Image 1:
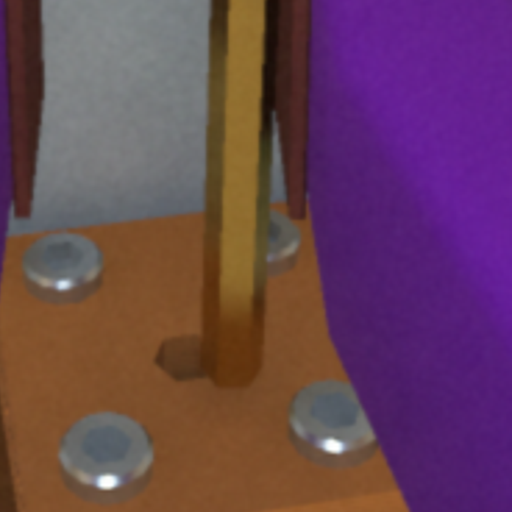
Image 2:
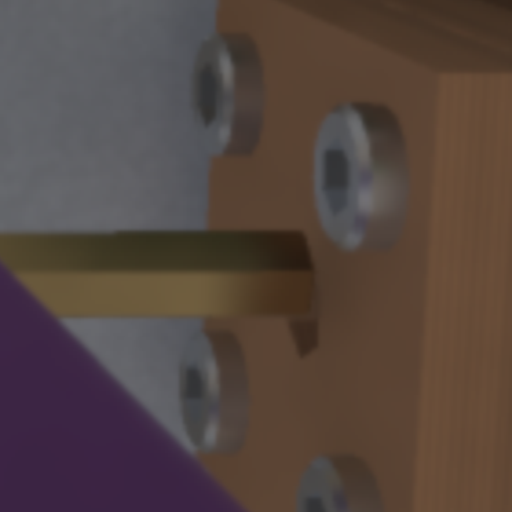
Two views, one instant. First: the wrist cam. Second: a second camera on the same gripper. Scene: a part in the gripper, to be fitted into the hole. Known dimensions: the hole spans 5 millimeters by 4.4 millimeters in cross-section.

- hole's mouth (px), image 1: (187, 357)
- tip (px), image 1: (231, 369)
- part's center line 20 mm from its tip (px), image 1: (239, 140)
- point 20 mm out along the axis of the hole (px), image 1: (188, 126)
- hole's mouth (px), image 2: (303, 307)
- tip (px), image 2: (300, 273)
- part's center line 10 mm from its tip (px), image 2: (83, 275)
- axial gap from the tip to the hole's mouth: 1.3 mm
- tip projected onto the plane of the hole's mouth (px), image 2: (328, 273)
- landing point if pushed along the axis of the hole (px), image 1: (231, 383)
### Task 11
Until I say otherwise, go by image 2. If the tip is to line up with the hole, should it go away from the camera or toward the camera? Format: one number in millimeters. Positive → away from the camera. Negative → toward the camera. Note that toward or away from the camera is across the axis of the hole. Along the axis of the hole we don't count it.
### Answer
3.7
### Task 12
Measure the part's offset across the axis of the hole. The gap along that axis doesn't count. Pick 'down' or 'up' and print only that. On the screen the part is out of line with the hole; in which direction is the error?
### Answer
up
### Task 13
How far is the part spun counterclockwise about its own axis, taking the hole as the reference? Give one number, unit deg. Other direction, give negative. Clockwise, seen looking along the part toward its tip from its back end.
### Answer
-11.7
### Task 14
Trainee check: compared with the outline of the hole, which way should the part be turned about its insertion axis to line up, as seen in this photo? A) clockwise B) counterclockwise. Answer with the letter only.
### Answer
B
